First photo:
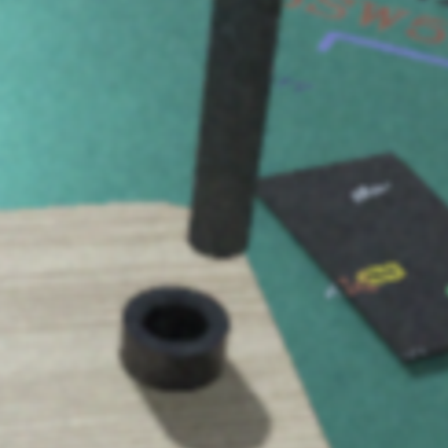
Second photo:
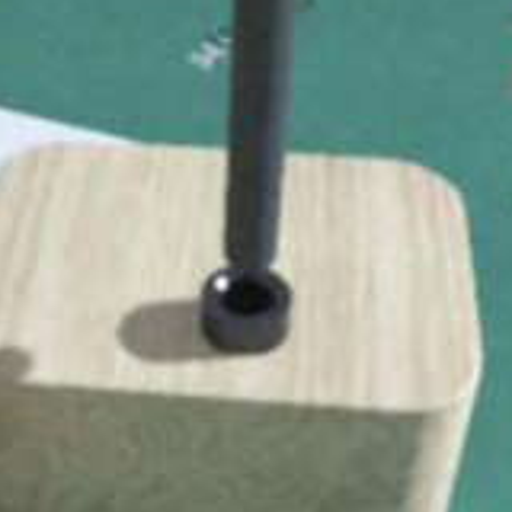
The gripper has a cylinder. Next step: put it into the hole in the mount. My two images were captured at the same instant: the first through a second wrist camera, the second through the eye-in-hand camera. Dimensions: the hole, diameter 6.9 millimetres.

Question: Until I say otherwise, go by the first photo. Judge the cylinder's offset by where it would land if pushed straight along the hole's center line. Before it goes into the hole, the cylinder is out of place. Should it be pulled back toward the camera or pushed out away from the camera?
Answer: Pulled back
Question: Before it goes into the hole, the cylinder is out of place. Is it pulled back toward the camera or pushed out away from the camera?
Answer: Pushed out
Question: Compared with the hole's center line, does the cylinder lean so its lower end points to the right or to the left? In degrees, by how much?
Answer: 0°
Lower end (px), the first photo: [217, 241]
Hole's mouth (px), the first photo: [176, 318]
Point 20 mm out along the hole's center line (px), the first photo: [194, 149]
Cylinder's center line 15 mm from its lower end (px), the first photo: [234, 107]
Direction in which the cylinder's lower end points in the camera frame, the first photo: [-0.07, 0.78, 0.62]
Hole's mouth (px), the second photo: [246, 293]
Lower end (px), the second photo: [249, 253]
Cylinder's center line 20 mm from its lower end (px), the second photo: [259, 102]
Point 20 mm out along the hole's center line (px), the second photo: [254, 156]
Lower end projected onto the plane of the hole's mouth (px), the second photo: [246, 313]
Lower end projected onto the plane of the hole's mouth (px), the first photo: [208, 314]
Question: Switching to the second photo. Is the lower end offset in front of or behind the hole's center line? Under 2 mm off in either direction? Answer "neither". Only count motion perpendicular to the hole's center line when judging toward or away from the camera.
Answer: In front
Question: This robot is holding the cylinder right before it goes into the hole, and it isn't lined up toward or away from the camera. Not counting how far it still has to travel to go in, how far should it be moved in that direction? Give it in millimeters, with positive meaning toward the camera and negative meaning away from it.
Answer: -3.5 mm
